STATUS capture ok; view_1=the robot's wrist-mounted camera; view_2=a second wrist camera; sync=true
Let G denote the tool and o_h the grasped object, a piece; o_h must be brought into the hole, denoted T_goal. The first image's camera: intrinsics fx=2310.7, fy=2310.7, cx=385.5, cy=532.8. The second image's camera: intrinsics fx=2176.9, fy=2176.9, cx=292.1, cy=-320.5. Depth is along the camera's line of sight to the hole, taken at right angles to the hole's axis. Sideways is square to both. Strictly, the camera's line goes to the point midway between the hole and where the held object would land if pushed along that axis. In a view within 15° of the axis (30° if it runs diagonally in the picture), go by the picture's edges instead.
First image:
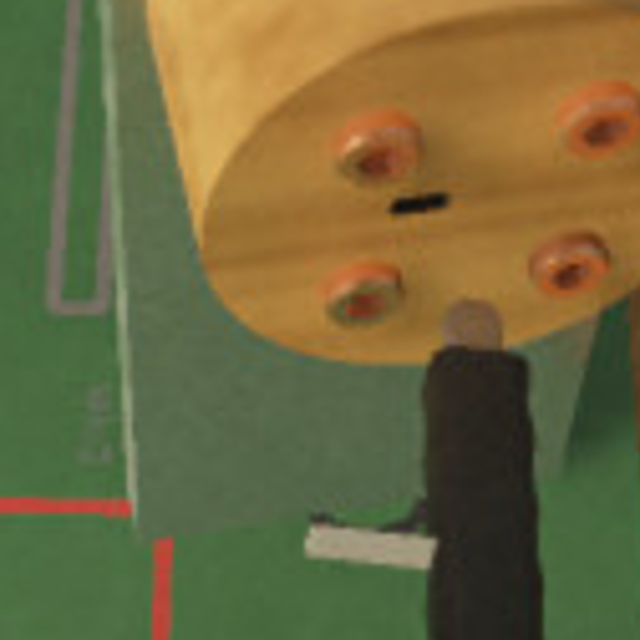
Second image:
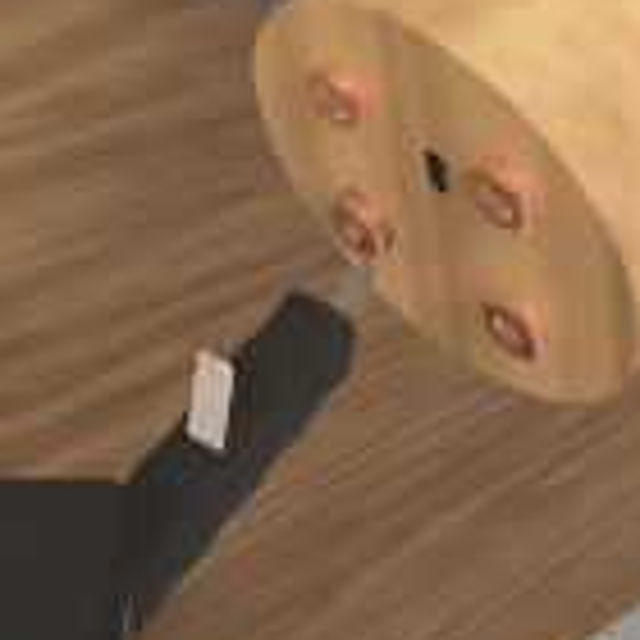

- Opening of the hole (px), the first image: [420, 204]
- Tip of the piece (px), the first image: [472, 303]
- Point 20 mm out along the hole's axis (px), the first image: [495, 461]
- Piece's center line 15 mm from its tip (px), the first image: [479, 475]
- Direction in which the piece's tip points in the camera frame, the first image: [0.00, -0.74, 0.68]
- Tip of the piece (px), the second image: [367, 273]
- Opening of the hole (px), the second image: [436, 172]
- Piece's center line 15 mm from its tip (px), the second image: [255, 408]
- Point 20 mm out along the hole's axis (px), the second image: [247, 358]
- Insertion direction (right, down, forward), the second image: [0.67, -0.51, 0.54]
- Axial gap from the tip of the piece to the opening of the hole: 9 mm
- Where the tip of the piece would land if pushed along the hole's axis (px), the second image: [451, 190]
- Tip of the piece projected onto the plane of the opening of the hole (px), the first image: [439, 190]

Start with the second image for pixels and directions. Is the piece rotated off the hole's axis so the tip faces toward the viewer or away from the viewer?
Away

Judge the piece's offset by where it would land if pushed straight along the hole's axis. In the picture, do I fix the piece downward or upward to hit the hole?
Fix it upward in the picture.
